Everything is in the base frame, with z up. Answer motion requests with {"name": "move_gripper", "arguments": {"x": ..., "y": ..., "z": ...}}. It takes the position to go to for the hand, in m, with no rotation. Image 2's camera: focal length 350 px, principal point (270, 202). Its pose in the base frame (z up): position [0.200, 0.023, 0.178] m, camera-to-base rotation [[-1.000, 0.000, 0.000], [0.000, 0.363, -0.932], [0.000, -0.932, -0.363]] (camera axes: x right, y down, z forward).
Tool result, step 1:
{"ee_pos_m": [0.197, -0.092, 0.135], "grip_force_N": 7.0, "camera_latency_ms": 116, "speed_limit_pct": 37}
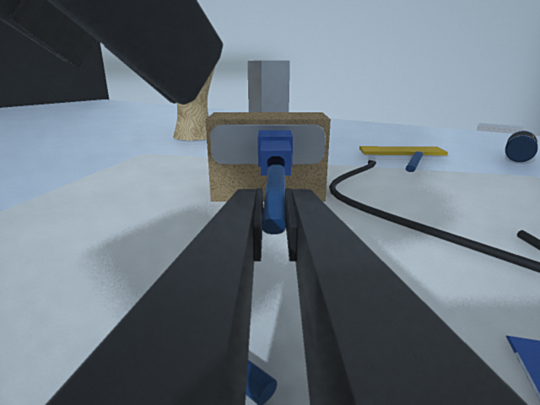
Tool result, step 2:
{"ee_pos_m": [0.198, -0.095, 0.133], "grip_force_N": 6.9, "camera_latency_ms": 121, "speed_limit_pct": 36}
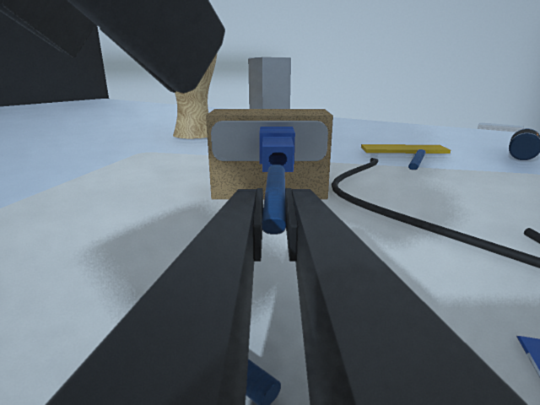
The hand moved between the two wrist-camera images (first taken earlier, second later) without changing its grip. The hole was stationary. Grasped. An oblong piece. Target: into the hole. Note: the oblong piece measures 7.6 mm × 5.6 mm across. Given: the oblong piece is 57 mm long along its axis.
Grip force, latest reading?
6.9 N
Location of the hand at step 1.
[0.197, -0.092, 0.135]
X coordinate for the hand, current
0.198
